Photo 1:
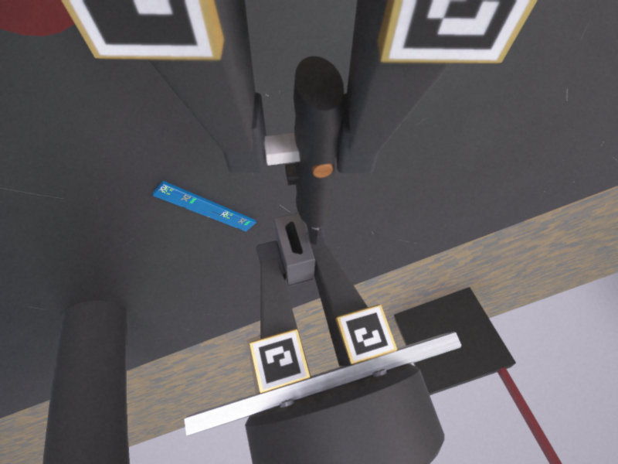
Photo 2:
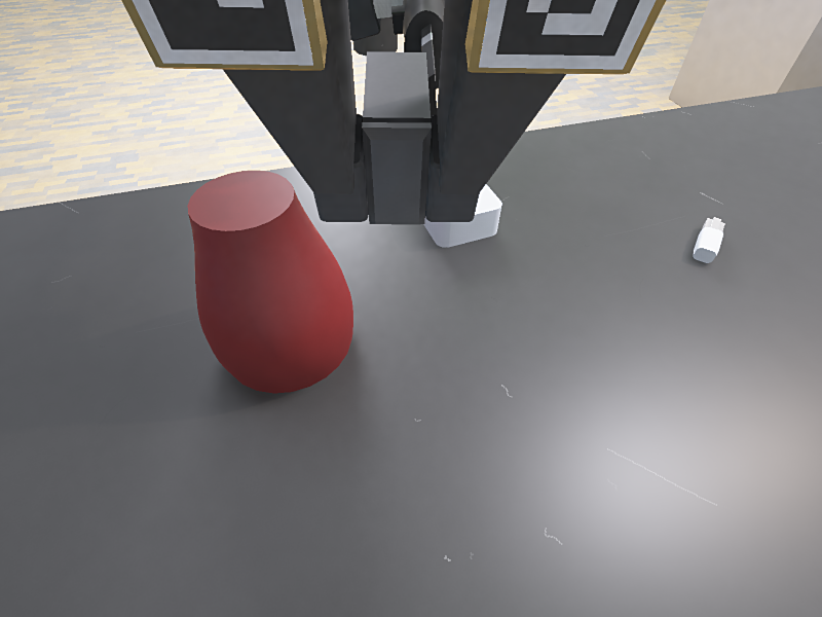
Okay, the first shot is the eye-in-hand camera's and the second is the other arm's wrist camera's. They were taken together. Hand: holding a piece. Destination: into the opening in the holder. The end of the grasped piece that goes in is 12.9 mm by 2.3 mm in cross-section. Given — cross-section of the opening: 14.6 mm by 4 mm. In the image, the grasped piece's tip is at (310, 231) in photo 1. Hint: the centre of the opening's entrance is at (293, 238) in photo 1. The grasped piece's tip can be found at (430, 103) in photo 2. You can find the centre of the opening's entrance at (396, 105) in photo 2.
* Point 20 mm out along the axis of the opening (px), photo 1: (292, 210)
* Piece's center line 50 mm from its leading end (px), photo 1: (316, 137)
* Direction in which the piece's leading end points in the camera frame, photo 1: [-0.02, 0.47, 0.88]
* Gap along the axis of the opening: 1.3 mm
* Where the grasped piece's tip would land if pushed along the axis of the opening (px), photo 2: (431, 107)
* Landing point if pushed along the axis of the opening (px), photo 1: (310, 232)
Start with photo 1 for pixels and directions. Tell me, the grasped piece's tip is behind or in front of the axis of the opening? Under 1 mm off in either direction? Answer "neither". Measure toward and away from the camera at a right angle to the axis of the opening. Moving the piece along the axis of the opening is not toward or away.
Behind
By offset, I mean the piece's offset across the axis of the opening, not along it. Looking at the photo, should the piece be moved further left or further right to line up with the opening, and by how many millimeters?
Further left, 6.7 mm
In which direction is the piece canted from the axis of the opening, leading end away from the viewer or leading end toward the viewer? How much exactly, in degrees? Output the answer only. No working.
0 deg
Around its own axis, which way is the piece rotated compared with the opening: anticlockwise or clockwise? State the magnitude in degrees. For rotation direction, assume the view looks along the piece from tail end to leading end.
Clockwise, 6 deg
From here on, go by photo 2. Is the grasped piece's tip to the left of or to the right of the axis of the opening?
Right
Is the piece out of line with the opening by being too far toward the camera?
No
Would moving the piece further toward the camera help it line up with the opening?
Yes
